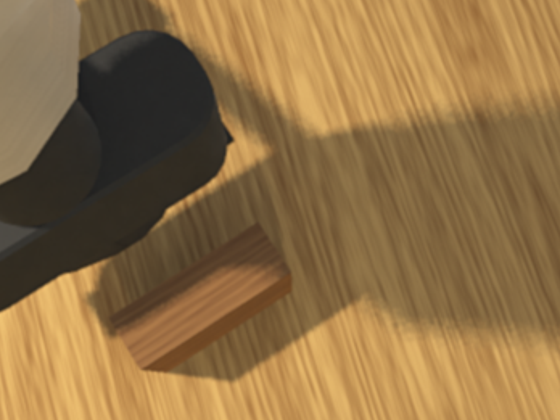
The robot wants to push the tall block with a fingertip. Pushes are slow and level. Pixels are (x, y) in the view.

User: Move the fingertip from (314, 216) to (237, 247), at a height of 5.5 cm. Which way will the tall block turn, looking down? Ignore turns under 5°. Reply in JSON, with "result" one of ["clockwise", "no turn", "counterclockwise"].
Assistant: {"result": "counterclockwise"}
